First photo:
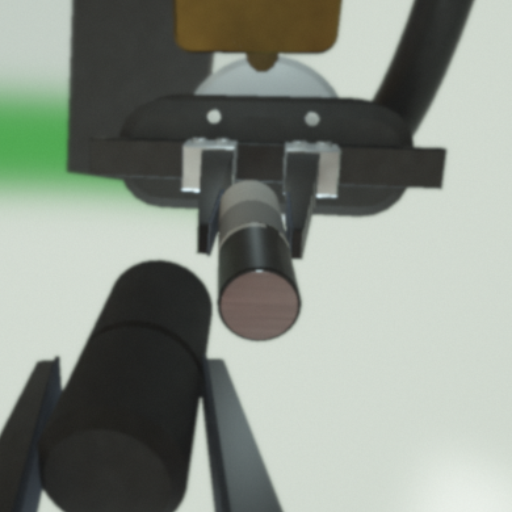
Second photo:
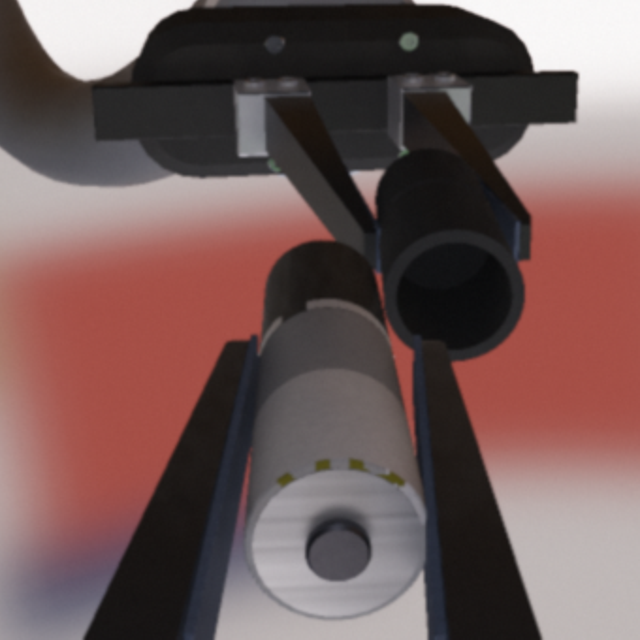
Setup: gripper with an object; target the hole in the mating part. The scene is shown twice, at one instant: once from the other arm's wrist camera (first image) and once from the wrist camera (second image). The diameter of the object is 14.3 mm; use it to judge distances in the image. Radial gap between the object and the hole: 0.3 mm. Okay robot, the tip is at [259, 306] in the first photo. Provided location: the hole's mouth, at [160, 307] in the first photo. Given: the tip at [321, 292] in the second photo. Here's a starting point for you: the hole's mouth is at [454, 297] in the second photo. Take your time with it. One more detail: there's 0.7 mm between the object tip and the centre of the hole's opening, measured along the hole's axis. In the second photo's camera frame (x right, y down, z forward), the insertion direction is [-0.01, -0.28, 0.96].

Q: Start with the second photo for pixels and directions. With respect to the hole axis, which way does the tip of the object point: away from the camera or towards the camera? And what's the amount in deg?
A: 0°

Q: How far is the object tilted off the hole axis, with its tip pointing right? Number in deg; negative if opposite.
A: -3

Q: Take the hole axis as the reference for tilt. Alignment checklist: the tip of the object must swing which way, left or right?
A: right

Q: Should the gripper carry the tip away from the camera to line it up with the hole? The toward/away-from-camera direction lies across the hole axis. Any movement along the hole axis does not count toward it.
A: yes
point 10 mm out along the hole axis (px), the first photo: [167, 283]
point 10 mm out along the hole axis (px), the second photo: [463, 331]
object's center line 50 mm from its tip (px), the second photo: [338, 544]
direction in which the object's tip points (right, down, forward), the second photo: [-0.06, -0.27, 0.96]
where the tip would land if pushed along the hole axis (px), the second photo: [321, 290]
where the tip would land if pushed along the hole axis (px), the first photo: [259, 308]
